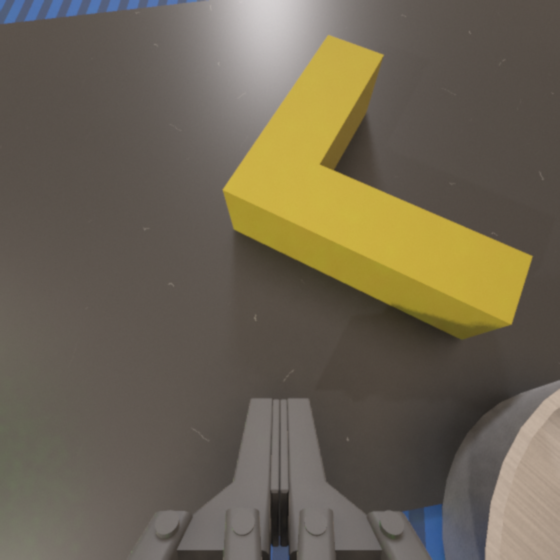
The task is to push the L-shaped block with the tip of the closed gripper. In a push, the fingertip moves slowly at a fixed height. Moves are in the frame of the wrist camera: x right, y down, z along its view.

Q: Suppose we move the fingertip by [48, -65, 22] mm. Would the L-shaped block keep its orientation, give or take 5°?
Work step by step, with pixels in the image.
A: The push goes from [280, 424] to [405, 228].
In the image, it goes mostly up.
The center of mass is at [344, 192]. Projected to the push's height, it's at [349, 177].
The push's line passes right of the center of mass.
Pushing up, right of the center of mass, turns it counterclockwise.
Answer: No.

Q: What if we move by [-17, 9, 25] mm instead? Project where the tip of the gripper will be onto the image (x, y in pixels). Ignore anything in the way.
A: [235, 420]

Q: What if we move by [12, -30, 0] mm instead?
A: [317, 330]
